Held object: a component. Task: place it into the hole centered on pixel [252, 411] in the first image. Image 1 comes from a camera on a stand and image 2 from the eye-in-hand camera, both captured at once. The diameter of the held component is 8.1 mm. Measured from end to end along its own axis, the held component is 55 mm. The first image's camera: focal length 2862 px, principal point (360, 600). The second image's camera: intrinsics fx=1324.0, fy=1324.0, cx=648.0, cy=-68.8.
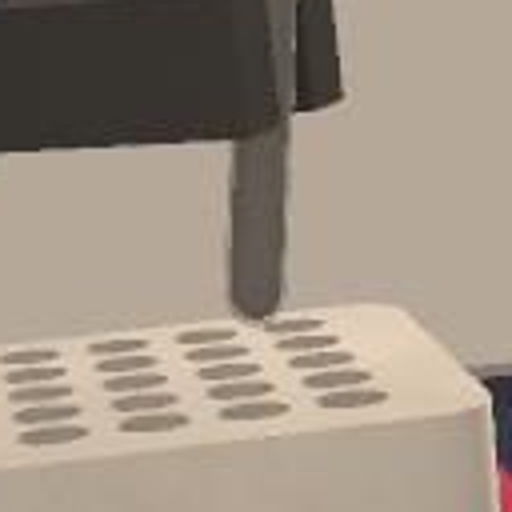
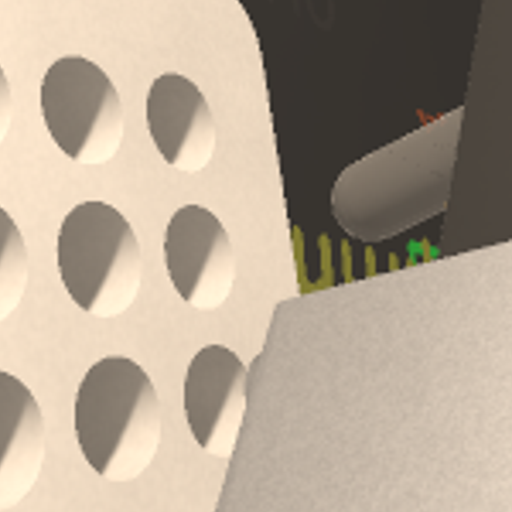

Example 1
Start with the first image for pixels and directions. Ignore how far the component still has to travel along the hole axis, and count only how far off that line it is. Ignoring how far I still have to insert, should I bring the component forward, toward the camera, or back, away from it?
I should bring it back.
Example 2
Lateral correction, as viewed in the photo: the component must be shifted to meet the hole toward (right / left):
Left
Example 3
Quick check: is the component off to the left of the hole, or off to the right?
It's off to the right.
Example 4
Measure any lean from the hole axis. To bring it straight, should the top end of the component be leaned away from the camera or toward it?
Lean it 4 degrees toward the camera.
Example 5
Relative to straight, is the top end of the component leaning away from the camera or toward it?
It leans 4 degrees away from the camera.
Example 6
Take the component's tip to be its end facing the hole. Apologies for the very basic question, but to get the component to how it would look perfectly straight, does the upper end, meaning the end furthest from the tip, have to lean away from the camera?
No
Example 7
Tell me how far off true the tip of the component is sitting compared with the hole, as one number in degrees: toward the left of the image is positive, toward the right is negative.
8°
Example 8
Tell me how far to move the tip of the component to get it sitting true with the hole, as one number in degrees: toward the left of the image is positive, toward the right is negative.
-8°
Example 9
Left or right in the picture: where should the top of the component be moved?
Left
